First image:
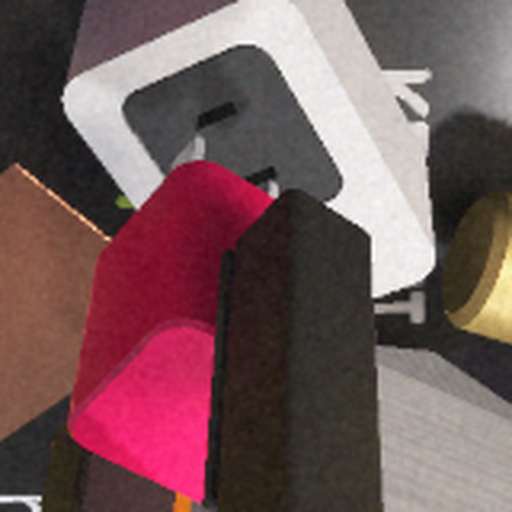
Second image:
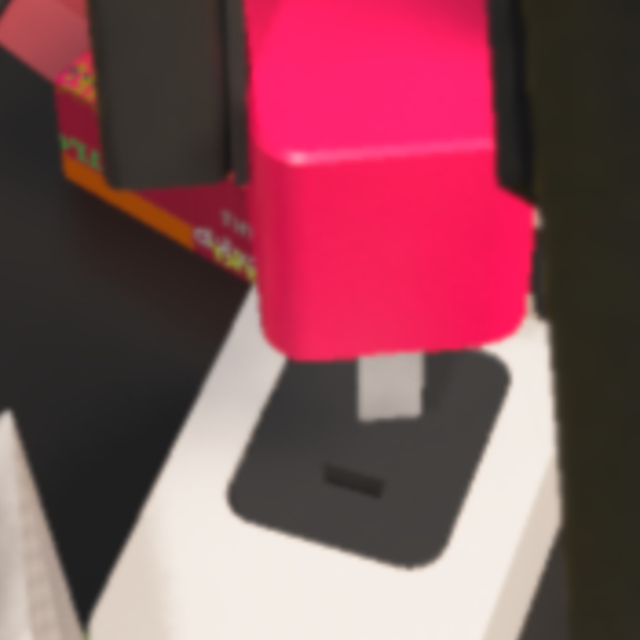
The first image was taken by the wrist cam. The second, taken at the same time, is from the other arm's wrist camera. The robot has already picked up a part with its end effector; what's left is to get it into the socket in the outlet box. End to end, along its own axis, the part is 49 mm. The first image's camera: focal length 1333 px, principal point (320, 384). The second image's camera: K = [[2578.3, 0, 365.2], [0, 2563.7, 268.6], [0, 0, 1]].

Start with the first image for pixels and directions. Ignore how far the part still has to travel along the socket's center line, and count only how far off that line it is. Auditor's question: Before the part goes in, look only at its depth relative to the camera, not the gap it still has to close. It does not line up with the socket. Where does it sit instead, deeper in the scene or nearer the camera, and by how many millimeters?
Nearer the camera, 2.2 mm
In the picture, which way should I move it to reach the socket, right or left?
right
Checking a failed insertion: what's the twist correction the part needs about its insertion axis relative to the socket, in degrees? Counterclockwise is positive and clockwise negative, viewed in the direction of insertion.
-26°
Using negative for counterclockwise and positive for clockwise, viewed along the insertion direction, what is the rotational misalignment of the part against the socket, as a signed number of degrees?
-26°
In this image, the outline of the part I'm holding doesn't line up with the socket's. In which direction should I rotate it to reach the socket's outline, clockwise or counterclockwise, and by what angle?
Clockwise, 26°.
